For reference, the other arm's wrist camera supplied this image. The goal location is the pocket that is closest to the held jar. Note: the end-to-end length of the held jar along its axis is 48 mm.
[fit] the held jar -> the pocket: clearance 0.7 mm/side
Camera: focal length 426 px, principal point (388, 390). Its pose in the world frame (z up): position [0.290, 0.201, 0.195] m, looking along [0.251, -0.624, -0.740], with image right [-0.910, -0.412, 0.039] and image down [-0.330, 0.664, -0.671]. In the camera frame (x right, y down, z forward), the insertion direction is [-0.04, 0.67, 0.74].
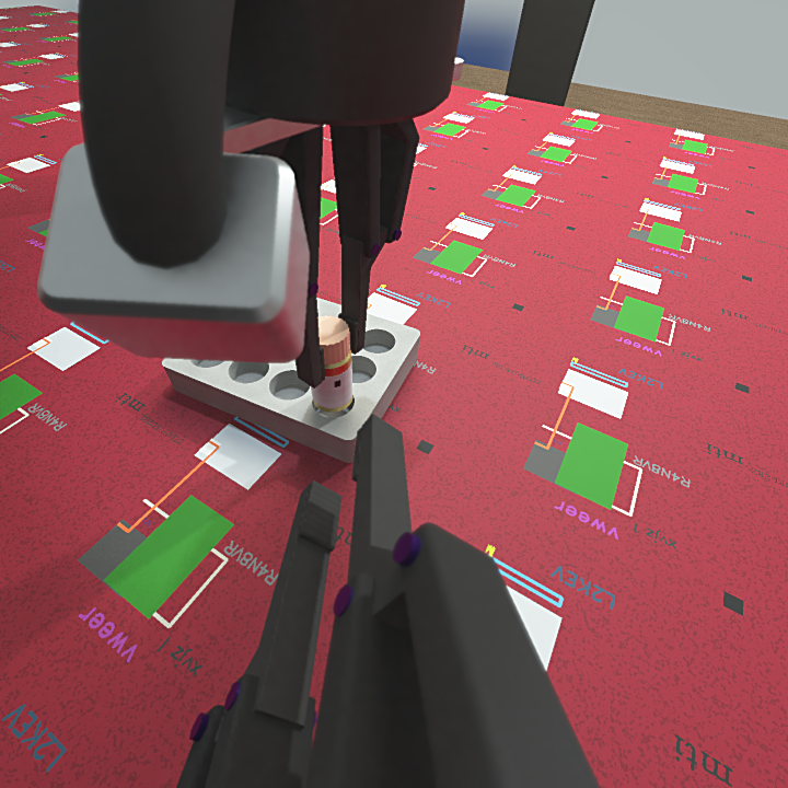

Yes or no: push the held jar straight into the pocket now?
Yes. It's lined up and straight, so slide it straight in.
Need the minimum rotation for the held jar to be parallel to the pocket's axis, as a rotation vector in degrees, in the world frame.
[0, 0, 0]
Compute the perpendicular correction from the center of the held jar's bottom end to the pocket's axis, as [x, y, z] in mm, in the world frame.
[0.0, -0.1, 0.0]
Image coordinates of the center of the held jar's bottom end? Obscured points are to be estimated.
(333, 399)
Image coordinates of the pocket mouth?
(333, 401)
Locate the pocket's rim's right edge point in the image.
(354, 399)
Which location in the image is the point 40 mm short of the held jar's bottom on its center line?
(327, 342)
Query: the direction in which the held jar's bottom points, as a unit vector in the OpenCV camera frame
[-0.04, 0.67, 0.74]
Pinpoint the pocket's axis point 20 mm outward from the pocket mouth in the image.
(331, 375)
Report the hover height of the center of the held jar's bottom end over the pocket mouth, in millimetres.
1.9 mm
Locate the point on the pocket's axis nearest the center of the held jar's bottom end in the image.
(333, 398)
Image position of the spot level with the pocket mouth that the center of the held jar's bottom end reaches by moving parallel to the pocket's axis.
(333, 401)
